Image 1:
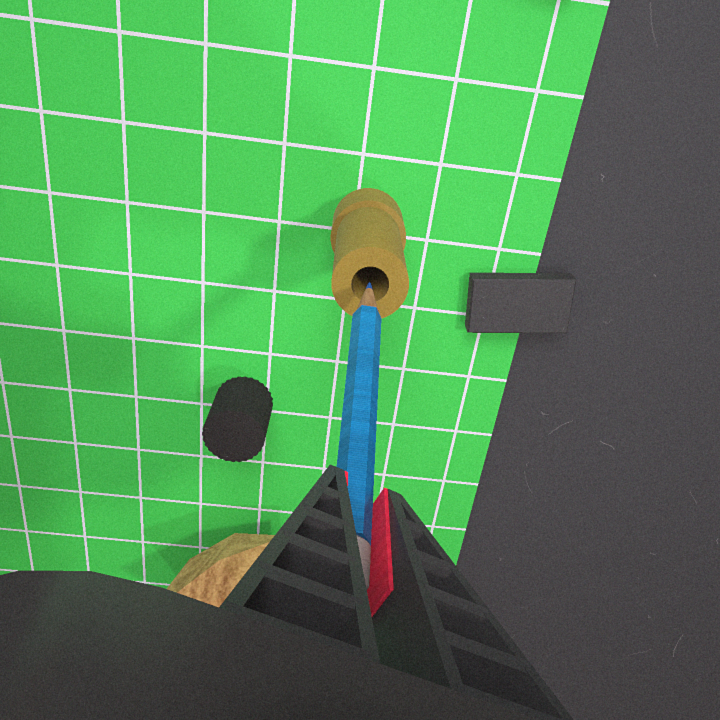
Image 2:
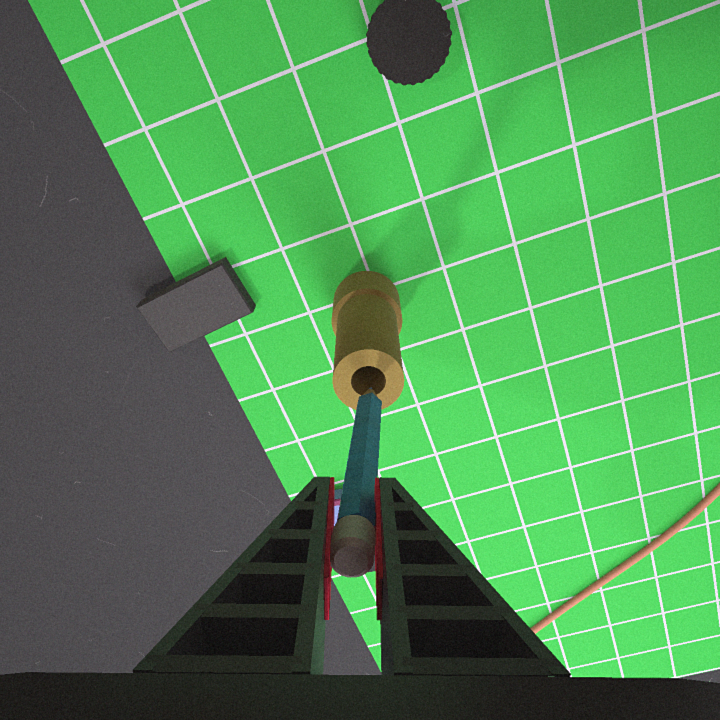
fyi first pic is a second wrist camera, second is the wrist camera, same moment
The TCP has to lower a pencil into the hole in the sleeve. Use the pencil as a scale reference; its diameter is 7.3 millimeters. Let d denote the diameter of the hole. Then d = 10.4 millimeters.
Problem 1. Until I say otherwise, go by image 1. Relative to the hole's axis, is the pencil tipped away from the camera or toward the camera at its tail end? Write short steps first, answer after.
Leading end at (369, 283)
50 mm back along its center line: (359, 417)
If it were straight, that would be at (372, 373)
The difference has a component of 45.9 px away from the camera
At about 4.25 px/mm, that's 45.9 / 4.25 = 10.8 mm
Its tail end leans asin(10.8 / 50) = 12° that way, so its leading end points toward the camera
So: away
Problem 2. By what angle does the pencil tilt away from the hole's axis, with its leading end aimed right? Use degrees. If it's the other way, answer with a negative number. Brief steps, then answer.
Leading end at (369, 283)
50 mm back along its center line: (359, 417)
If it were straight, that would be at (372, 373)
The difference has a component of 15.5 px left
At about 4.94 px/mm, that's 15.5 / 4.94 = 3.1 mm
Its tail end leans asin(3.1 / 50) = 4° that way, so its leading end points right
So: 4
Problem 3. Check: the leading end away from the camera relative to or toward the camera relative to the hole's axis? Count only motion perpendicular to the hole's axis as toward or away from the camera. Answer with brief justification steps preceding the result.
Image 1: leading end at (369, 283), hole at (370, 284)
Image 2: leading end at (371, 388), hole at (368, 381)
Let g be the gap along the axis, d the offset away from image 1's camera, and s the offset to the right in image 1
s ≈ -0.2 mm
In image 1 it looks -0.2 mm out along the axis: 0.35 g + 0.94 d = -0.2
In image 2 it looks 2.1 mm out along the axis: 0.49 g - 0.77 d + 0.41 s = 2.1
Solving: g = 2.6 mm, d = -1.2 mm
So: toward
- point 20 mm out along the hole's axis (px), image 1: (371, 313)
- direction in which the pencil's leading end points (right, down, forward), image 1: [0.05, -0.65, 0.76]
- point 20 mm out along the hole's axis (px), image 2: (369, 418)
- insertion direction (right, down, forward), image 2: [0.00, -0.47, 0.88]
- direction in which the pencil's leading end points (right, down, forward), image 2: [0.05, -0.26, 0.96]
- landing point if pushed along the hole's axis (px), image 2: (370, 384)
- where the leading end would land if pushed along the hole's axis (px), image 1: (369, 280)
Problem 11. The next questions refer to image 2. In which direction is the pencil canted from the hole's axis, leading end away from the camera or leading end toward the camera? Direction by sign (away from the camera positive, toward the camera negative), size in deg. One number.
13
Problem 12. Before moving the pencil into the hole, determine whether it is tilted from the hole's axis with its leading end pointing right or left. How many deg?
right, 3°
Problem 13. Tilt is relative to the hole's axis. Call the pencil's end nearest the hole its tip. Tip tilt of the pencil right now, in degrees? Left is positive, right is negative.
-3°
